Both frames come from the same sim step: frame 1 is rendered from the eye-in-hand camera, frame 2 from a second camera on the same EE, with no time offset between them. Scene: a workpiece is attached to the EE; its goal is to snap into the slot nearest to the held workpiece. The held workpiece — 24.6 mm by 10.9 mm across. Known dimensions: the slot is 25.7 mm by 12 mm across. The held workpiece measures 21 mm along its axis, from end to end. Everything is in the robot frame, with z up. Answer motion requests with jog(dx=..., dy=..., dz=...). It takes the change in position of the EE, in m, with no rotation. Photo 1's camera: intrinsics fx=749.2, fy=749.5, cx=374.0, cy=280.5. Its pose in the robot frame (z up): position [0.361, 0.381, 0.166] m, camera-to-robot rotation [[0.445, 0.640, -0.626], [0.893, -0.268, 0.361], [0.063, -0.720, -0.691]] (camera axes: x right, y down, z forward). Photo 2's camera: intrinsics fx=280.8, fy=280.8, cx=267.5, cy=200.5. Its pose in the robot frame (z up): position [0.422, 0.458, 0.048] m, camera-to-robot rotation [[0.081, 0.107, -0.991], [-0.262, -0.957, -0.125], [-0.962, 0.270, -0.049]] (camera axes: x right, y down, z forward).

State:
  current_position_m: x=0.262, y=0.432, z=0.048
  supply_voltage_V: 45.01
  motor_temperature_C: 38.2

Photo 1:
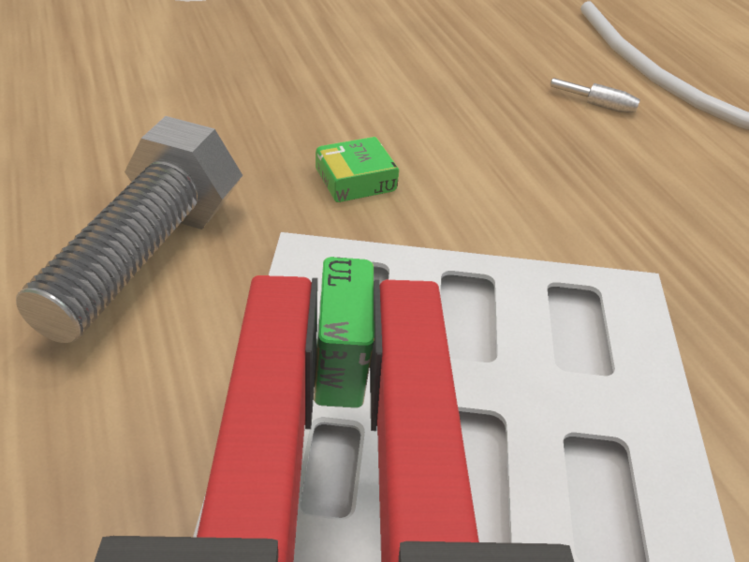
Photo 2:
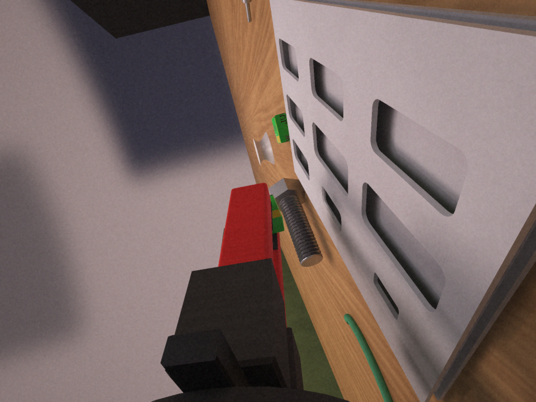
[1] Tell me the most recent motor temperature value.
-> 38.2 C
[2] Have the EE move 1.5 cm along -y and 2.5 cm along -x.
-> jog(dx=-0.025, dy=-0.015, dz=0.000)
